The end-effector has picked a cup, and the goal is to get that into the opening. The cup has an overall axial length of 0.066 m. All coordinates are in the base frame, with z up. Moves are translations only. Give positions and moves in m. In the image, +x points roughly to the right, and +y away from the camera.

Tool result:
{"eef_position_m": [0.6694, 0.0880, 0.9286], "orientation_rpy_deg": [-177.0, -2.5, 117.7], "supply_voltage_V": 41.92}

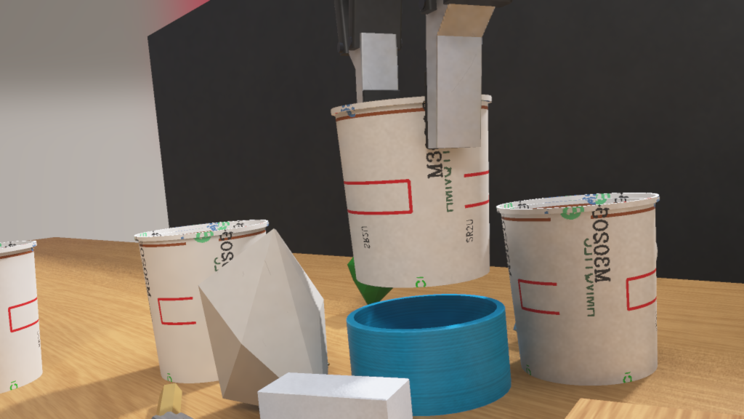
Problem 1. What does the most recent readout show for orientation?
[-177.0, -2.5, 117.7]
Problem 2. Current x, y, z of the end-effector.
[0.6694, 0.0880, 0.9286]
